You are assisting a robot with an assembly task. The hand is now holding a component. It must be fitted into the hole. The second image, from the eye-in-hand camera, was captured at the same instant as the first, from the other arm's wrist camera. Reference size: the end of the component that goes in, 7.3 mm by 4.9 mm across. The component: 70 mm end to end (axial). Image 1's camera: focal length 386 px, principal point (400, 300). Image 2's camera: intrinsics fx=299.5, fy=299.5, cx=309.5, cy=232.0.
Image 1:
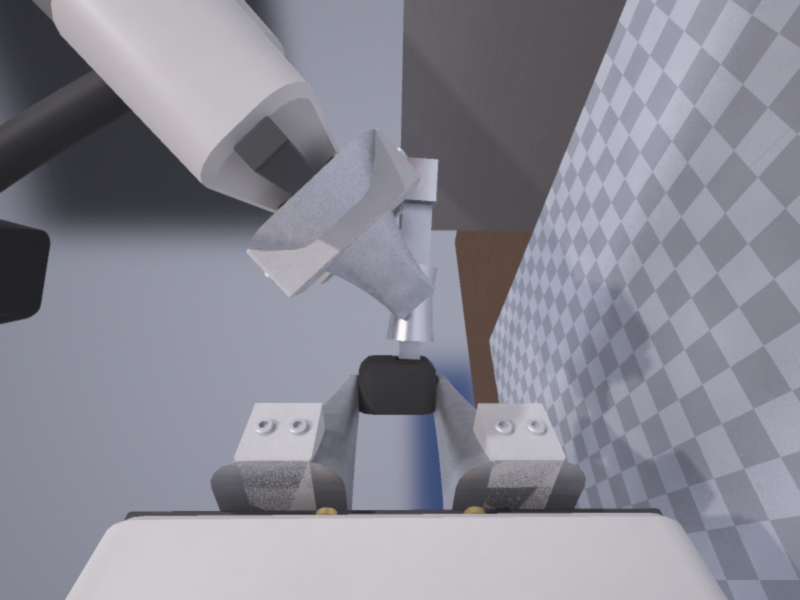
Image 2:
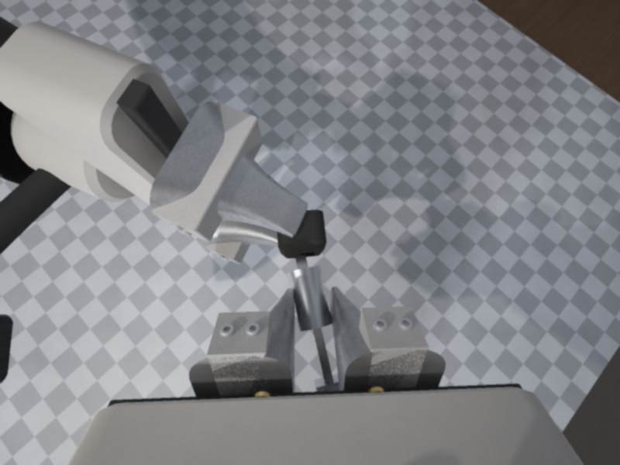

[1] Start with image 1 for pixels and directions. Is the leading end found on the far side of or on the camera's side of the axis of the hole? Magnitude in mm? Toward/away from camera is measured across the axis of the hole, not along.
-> Camera's side, 3.6 mm
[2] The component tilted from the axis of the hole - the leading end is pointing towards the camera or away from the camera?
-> Towards
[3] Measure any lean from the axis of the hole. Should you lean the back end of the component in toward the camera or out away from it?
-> toward
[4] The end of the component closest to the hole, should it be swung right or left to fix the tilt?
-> It should be swung right.
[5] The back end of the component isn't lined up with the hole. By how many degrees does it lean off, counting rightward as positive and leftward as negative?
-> +2°
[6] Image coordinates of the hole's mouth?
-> (407, 358)
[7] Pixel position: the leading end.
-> (408, 358)
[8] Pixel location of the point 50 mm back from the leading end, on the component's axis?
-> (416, 218)
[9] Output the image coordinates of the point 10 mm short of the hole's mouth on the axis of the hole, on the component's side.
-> (407, 330)
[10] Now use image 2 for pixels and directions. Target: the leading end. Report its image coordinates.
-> (300, 256)
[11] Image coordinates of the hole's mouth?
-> (307, 254)
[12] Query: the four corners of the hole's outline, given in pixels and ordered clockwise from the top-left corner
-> (301, 253), (314, 252), (313, 255), (301, 256)
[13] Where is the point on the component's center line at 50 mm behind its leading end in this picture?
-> (325, 368)
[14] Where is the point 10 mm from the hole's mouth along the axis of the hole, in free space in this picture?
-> (310, 275)
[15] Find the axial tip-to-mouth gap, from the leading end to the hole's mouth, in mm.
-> 0.6 mm
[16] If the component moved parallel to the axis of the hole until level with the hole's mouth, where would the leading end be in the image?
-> (300, 255)
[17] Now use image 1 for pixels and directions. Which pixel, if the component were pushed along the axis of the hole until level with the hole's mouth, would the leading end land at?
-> (408, 360)
